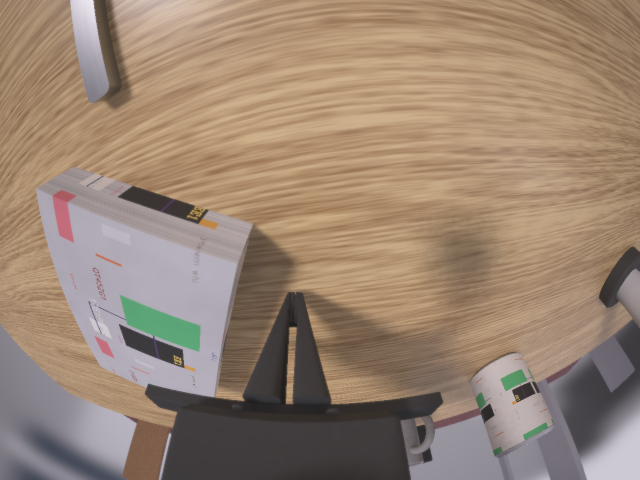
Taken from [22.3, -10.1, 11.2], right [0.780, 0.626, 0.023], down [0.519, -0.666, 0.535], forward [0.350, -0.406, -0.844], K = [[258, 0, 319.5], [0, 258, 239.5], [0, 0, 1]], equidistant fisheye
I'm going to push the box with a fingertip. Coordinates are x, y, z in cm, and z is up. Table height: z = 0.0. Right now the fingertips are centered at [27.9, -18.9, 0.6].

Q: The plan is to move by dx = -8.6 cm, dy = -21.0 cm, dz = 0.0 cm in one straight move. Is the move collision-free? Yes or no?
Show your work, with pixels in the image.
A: Path of the gripper's tip: [295, 294] to [122, 357]
Height above the table: 0.6 cm to 0.6 cm
After 3.7 cm, a finger hits the box at [221, 341].
Answer: No

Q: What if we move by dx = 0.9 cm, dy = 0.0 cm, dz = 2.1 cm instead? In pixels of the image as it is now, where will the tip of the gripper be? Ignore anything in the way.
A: [307, 328]
